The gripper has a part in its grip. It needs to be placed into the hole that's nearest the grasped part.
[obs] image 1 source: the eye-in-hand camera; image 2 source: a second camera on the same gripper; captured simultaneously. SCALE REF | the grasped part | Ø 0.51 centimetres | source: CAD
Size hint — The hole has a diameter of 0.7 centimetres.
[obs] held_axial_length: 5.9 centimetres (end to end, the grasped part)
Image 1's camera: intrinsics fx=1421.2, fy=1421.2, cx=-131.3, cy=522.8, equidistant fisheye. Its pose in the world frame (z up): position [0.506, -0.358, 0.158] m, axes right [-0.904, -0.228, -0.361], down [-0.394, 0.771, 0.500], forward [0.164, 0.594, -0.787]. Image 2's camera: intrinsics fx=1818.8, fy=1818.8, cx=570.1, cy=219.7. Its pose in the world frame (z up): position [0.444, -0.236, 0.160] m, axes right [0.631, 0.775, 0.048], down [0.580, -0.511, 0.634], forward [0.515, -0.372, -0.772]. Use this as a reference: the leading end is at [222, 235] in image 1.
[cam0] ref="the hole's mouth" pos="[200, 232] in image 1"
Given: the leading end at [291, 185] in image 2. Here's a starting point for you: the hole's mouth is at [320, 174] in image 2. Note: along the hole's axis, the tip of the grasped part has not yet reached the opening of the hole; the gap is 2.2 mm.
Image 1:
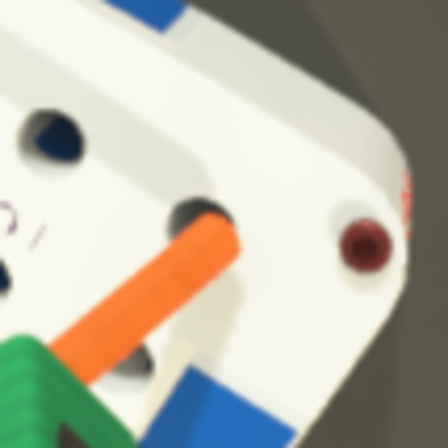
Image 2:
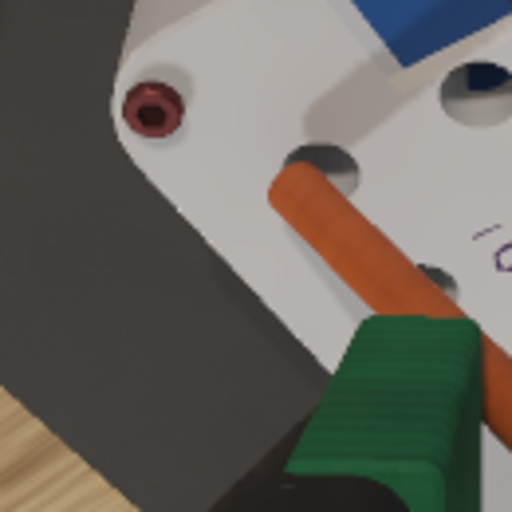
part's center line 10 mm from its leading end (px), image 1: [154, 293]
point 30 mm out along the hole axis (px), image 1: [137, 362]
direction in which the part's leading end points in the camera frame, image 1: [0.72, -0.60, 0.34]
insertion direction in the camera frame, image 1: [0.36, -0.50, 0.79]
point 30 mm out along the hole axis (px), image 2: [297, 422]
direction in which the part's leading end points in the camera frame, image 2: [-0.60, -0.51, 0.61]
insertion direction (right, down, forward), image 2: [-0.05, -0.63, 0.77]
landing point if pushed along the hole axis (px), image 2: [292, 169]
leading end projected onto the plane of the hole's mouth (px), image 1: [226, 228]

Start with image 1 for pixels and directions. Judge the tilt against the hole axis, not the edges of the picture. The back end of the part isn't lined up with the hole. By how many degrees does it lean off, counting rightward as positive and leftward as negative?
-20°

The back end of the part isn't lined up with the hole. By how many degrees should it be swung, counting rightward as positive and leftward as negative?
+20°

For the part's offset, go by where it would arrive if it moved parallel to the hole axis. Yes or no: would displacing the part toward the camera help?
No

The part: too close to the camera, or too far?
Too close

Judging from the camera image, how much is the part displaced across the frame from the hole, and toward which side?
2.0 mm toward the right

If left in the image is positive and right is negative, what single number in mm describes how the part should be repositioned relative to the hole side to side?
+2.0 mm

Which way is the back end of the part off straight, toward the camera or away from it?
Away from the camera, by 28°.

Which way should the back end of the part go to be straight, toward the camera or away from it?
Toward the camera, by 28°.

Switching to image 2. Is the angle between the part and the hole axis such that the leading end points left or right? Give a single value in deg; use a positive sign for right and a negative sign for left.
-34

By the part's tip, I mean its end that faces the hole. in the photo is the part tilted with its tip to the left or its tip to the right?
left
